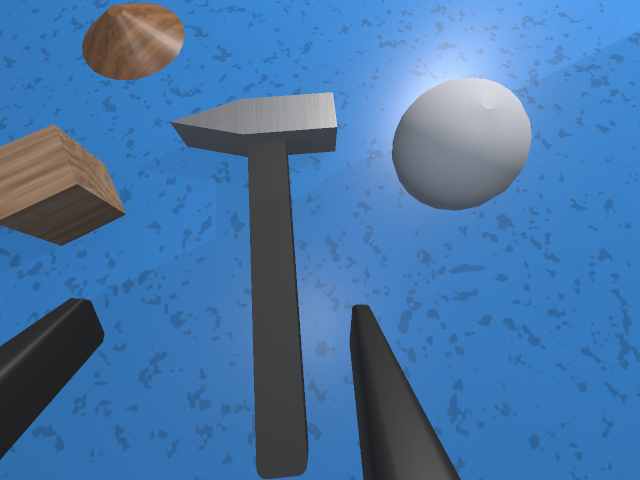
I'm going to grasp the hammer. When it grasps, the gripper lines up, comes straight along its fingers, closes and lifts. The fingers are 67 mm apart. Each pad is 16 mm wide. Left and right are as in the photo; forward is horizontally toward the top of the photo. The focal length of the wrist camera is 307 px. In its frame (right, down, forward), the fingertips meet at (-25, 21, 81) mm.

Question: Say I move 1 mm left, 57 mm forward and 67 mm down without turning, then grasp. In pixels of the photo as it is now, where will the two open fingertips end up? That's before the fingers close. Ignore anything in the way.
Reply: (206, 212) and (333, 215)

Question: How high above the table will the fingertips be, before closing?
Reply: 22 mm

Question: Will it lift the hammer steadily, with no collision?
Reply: No.
